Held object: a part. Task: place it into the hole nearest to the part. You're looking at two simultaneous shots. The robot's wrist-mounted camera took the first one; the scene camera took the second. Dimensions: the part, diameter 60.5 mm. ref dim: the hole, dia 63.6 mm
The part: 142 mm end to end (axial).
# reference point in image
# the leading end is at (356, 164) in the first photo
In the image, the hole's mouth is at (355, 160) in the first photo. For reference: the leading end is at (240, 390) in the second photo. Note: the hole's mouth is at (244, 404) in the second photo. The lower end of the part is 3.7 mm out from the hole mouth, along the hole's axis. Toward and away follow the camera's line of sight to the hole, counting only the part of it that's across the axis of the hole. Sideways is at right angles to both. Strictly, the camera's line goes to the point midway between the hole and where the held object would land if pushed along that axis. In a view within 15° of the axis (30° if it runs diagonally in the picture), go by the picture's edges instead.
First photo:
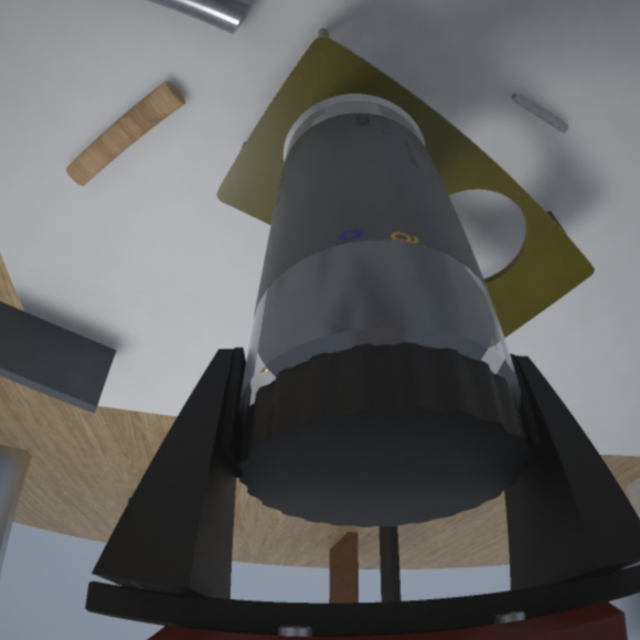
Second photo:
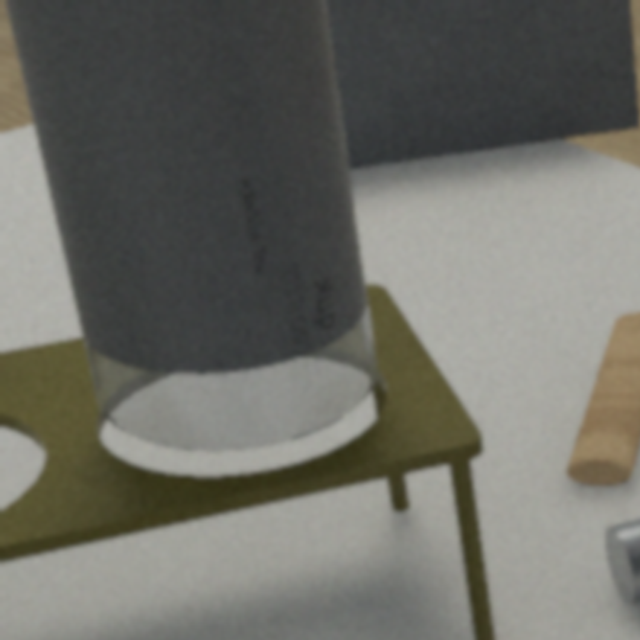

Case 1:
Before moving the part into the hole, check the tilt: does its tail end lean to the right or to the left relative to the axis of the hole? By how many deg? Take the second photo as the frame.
1° right
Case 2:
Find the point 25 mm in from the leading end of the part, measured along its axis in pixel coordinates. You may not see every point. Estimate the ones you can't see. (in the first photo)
(359, 190)
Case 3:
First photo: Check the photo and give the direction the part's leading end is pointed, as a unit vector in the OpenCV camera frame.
[0.04, -0.81, 0.58]
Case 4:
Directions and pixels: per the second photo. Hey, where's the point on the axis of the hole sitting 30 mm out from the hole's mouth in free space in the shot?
(218, 282)
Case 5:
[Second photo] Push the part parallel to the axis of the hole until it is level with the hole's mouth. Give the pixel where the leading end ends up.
(244, 404)
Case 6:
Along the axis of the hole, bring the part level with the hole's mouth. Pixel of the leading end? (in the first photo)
(355, 161)
